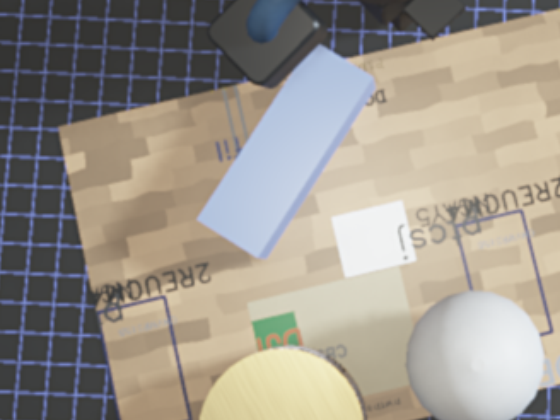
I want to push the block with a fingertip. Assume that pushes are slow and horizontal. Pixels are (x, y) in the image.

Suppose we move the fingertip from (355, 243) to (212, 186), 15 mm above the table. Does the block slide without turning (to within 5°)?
No.
